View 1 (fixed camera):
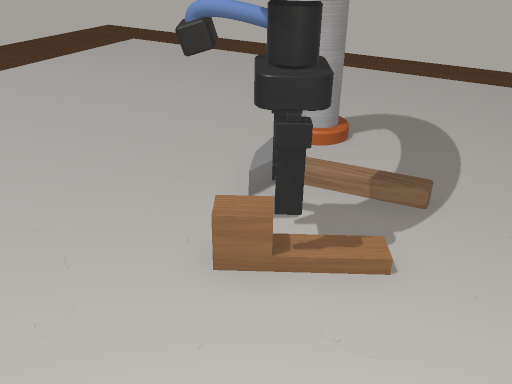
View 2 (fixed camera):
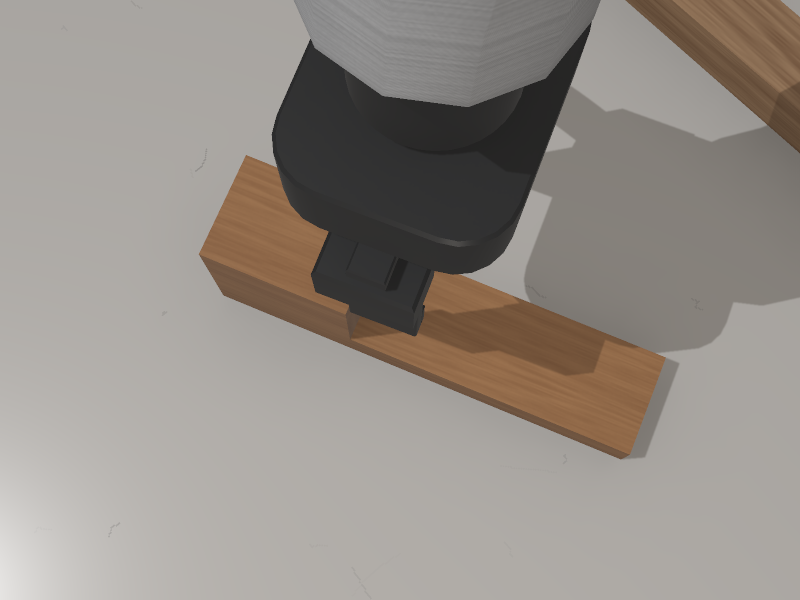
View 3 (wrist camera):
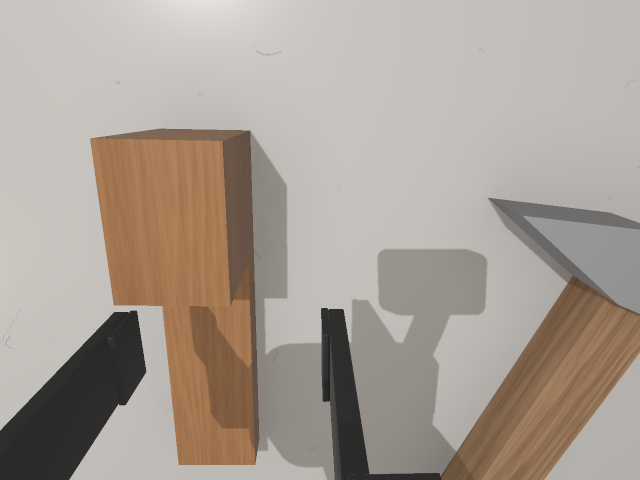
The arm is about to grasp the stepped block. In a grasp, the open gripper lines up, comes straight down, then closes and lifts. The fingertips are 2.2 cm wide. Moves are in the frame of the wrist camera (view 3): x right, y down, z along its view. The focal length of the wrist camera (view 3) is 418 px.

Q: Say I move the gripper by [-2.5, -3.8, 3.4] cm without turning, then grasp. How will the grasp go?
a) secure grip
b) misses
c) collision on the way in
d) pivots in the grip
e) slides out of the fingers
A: a

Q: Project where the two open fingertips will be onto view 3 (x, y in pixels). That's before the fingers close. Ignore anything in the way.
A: [116, 225] and [259, 224]

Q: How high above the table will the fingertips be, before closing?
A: 1.2 cm

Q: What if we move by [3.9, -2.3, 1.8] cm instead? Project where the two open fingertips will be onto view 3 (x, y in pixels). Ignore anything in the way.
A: [270, 265] and [427, 263]

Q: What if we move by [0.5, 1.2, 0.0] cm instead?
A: [158, 378] and [336, 375]

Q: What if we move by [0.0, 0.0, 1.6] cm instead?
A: [162, 329] and [322, 327]

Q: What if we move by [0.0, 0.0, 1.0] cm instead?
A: [155, 334] and [321, 331]

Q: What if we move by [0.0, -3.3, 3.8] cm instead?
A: [182, 237] and [321, 235]

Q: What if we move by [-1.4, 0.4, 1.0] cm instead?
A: [114, 345] and [280, 342]
